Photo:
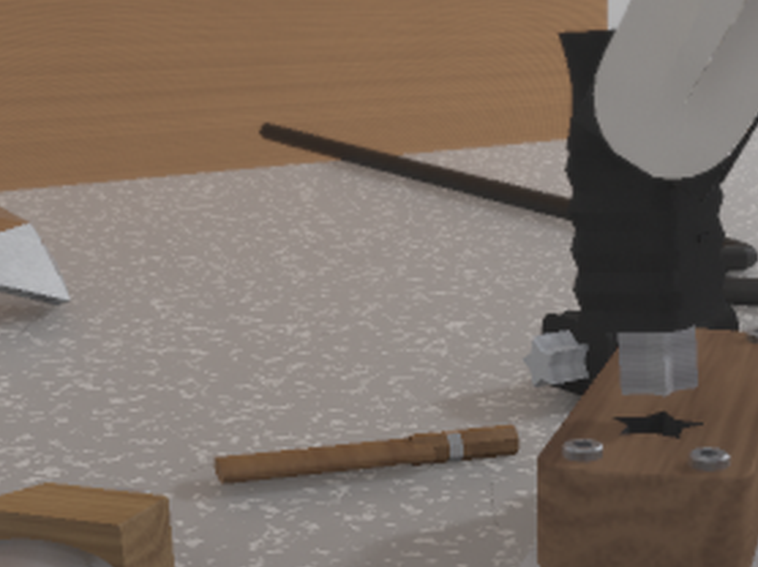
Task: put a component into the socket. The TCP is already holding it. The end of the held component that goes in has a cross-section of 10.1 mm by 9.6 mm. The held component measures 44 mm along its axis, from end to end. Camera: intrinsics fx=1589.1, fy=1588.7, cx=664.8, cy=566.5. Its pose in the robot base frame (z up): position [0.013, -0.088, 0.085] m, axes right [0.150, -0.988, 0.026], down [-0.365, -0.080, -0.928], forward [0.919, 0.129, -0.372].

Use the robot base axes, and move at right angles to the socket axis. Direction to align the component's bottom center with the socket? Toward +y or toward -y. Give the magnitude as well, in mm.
0.3 mm -y
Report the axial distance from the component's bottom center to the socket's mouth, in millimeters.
4.1
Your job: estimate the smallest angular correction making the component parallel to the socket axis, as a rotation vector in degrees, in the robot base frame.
[5, -3, 0]
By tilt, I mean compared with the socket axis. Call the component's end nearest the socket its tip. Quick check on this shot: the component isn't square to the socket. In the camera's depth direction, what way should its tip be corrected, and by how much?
Away from the camera, 3.6°
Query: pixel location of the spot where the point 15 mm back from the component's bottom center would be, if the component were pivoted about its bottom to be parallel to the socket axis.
(660, 272)
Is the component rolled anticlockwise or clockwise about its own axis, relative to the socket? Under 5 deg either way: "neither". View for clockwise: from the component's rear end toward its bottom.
Clockwise
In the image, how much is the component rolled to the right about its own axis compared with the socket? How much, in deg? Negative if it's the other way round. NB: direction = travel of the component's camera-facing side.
-14.2
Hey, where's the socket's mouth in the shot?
(656, 424)
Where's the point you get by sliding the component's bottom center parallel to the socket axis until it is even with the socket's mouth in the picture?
(656, 419)
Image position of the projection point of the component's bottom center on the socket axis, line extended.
(656, 393)
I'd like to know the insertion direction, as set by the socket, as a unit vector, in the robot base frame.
[0.00, 0.00, -1.00]
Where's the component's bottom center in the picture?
(657, 388)
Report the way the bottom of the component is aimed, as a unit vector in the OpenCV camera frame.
[0.05, 0.95, 0.31]
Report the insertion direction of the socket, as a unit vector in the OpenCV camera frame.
[-0.03, 0.93, 0.37]
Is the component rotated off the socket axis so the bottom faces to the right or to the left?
Right
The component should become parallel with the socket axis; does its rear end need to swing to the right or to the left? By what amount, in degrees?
4.4 deg right
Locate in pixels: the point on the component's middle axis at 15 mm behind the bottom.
(650, 271)
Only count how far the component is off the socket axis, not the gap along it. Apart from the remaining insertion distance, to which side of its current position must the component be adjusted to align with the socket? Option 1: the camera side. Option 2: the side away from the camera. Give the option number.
1
